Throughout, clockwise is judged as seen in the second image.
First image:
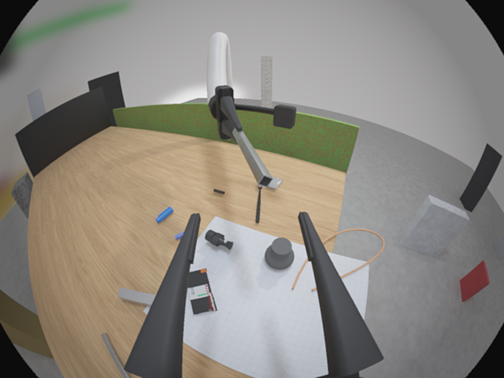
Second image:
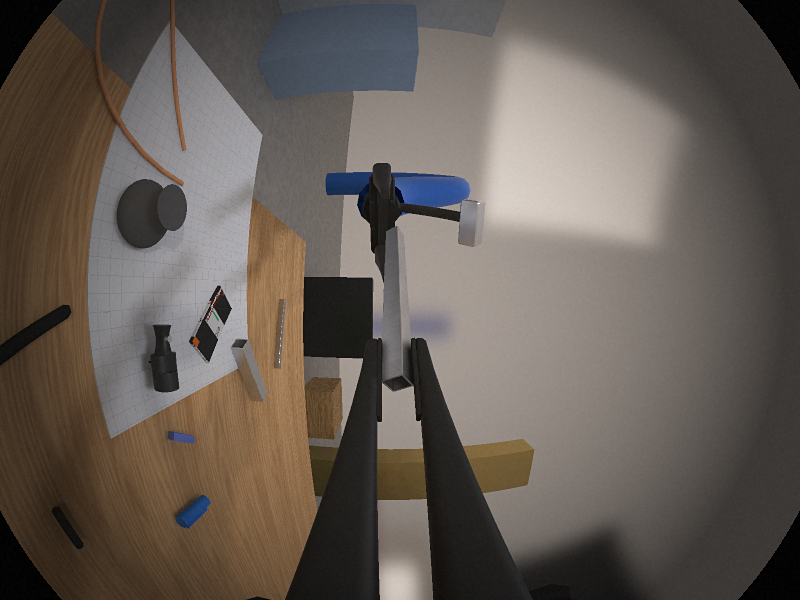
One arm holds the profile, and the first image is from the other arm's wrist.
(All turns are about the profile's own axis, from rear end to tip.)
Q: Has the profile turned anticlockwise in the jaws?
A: yes
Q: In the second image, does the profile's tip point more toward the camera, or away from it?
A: away
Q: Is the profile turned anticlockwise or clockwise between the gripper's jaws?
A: anticlockwise
